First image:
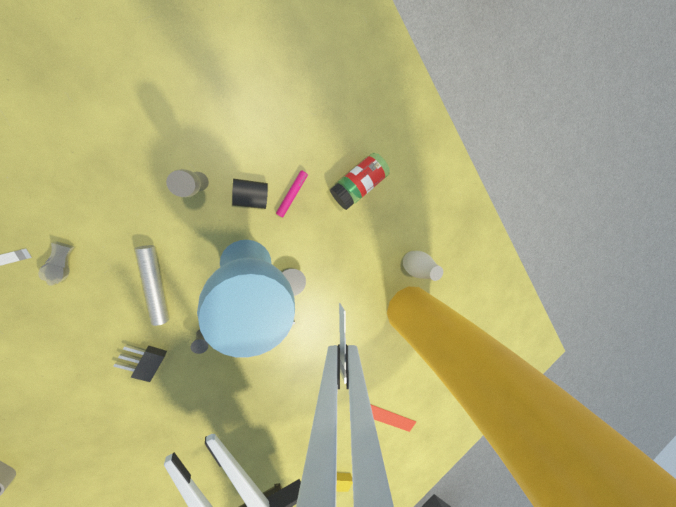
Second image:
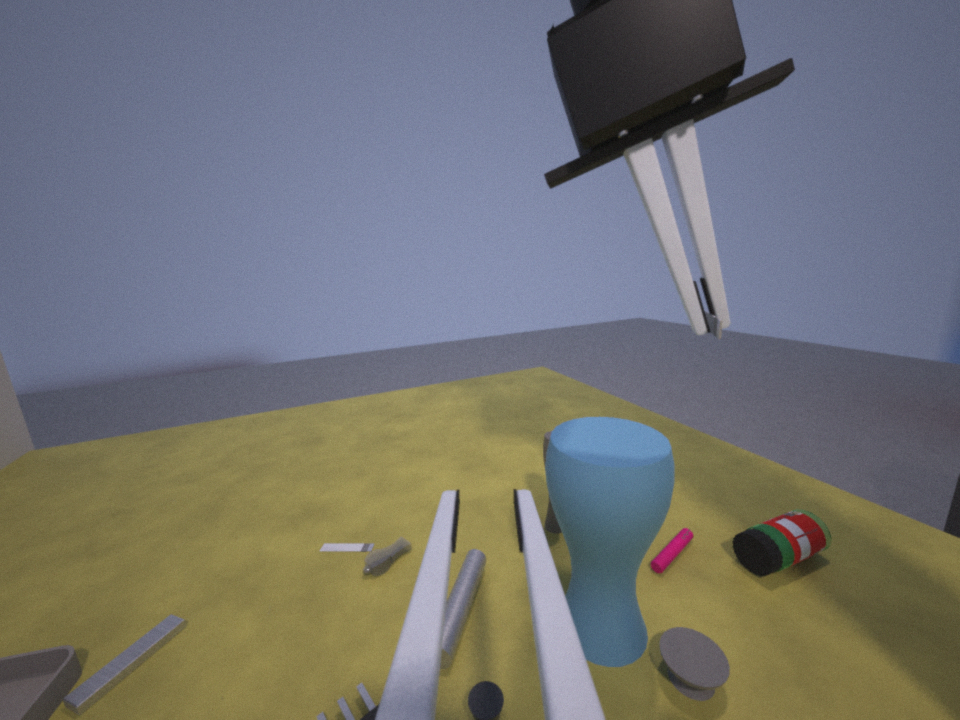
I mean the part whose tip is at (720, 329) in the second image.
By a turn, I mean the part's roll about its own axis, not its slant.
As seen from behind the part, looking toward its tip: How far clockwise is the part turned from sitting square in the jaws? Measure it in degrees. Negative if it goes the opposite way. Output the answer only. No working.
-17
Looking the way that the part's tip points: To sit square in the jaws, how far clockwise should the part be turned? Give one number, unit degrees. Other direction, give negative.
17
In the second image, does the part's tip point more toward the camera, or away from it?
toward
